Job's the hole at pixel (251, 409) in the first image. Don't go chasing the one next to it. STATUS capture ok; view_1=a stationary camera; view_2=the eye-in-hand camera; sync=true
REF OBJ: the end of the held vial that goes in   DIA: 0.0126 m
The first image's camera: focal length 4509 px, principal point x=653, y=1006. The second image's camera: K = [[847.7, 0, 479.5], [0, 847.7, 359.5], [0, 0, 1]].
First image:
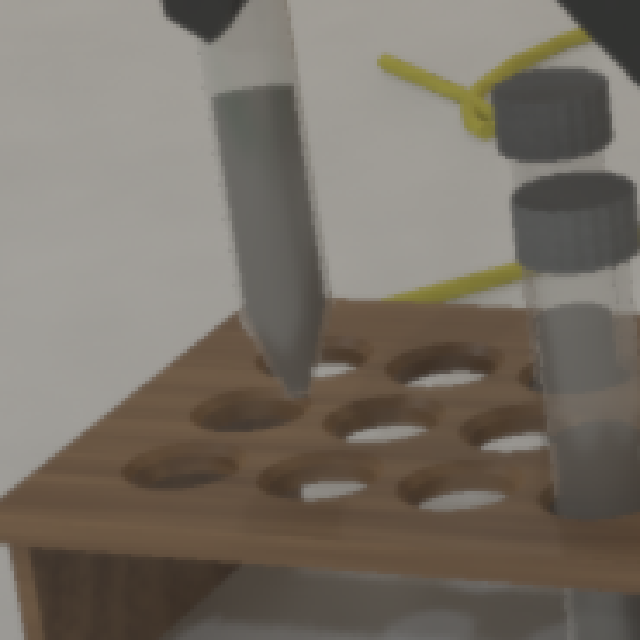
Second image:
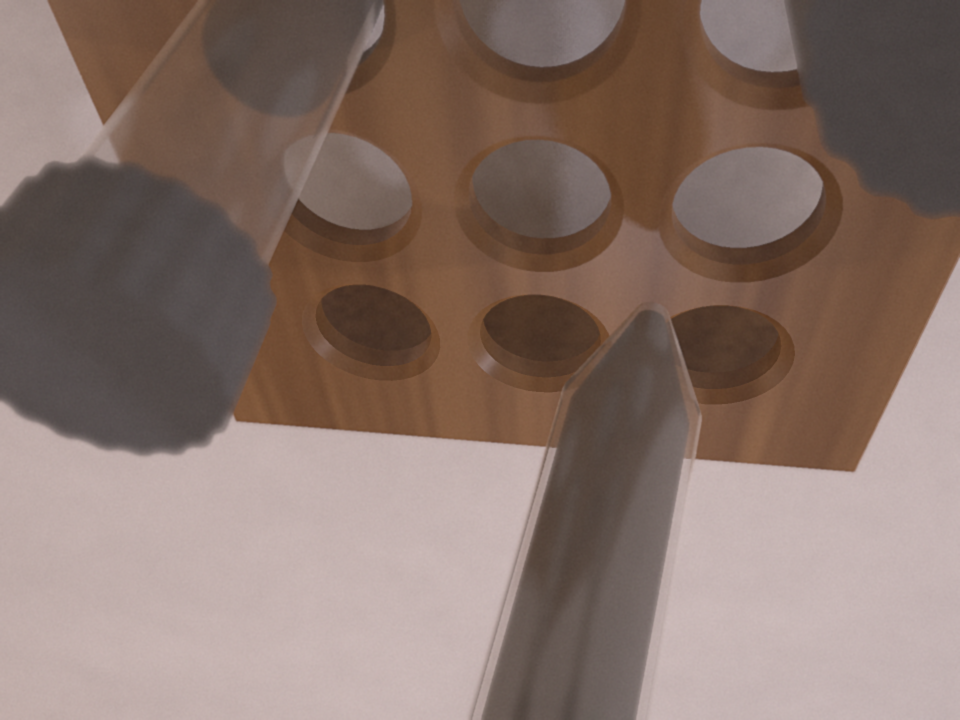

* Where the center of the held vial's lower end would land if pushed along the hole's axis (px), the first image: x=306, y=448
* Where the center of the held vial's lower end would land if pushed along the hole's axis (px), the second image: x=652, y=261
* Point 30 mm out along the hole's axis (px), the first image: x=221, y=199
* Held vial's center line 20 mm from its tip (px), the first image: x=276, y=246
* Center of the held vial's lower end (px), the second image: x=652, y=312
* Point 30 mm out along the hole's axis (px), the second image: x=508, y=581
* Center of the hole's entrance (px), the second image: x=538, y=346
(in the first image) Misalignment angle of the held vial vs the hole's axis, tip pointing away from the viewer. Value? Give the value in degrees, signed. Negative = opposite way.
-10.9
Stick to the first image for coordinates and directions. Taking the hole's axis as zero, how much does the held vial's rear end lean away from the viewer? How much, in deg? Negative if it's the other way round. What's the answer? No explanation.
+10.9
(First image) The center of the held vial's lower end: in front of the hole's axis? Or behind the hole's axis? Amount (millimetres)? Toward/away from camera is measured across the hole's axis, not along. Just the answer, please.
17.1 mm in front
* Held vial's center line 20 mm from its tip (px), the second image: x=610, y=493
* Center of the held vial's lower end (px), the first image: x=299, y=396
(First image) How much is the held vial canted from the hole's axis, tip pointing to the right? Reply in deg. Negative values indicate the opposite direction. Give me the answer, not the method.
+1.1
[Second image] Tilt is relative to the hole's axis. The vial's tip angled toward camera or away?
toward
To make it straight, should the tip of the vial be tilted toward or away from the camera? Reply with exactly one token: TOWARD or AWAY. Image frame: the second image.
AWAY
